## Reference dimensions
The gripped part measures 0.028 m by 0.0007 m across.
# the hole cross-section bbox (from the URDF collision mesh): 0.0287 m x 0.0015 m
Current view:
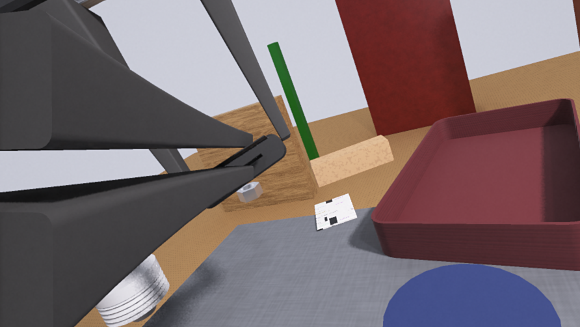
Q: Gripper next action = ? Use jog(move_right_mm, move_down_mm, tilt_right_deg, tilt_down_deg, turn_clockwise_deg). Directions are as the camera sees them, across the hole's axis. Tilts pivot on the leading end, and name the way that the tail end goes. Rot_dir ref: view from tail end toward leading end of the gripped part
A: jog(-4.0, 9.0, 0, 0, -2)

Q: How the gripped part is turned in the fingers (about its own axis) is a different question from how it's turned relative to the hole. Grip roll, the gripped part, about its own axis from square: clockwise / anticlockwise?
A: anticlockwise
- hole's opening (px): (238, 171)
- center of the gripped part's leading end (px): (242, 154)
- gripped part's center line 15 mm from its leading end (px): (237, 154)
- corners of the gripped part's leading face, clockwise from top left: (217, 169), (266, 137), (267, 138), (218, 170)
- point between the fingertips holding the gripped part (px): (239, 156)
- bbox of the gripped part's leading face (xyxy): [217, 137, 267, 170]

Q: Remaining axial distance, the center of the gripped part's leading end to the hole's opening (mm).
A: Can't tell exactly from nearly end-on: roughly 2 to 20 mm. A look from the side would settle it.
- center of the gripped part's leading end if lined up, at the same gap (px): (233, 173)
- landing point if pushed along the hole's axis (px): (246, 153)
